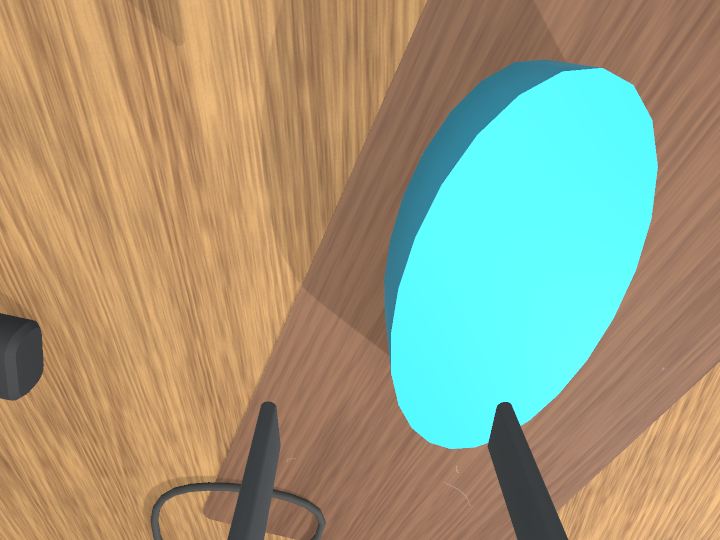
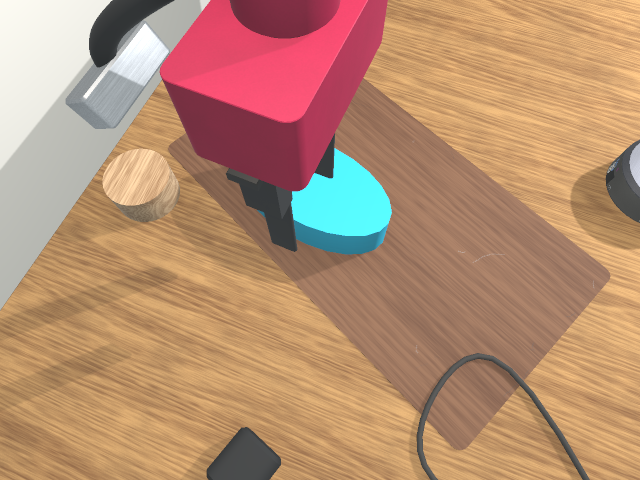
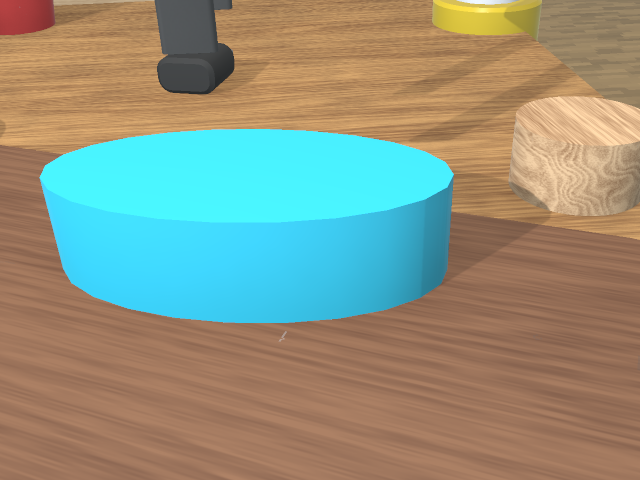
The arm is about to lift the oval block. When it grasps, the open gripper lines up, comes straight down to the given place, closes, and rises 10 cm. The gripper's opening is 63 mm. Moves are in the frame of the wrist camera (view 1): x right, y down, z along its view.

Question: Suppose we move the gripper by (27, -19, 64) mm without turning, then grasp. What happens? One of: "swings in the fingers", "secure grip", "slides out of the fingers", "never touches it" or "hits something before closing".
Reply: hits something before closing

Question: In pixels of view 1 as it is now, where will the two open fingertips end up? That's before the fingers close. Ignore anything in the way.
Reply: (367, 331) and (509, 331)

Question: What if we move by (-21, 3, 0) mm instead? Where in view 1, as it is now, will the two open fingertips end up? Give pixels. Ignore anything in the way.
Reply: (206, 437) and (420, 437)

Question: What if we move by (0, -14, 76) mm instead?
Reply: (309, 338) and (442, 339)

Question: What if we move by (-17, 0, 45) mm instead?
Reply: (257, 385) and (415, 385)

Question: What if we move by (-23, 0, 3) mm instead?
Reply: (203, 422) and (412, 423)
